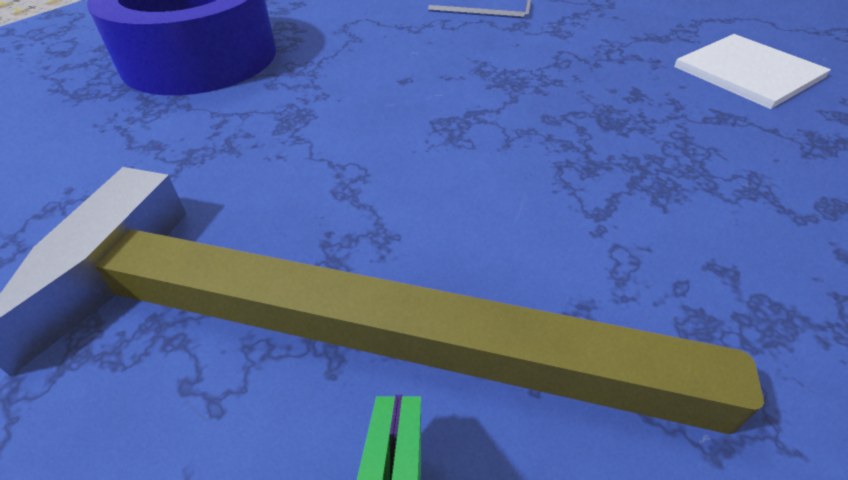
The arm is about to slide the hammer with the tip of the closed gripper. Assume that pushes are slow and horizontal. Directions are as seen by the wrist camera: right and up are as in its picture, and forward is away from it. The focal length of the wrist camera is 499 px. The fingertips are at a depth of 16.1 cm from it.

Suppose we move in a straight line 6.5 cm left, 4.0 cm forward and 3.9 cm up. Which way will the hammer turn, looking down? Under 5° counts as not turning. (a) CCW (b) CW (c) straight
a

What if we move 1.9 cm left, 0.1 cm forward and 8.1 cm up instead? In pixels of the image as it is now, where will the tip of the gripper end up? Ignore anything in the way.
(340, 177)

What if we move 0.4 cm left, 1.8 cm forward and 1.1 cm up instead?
(391, 378)
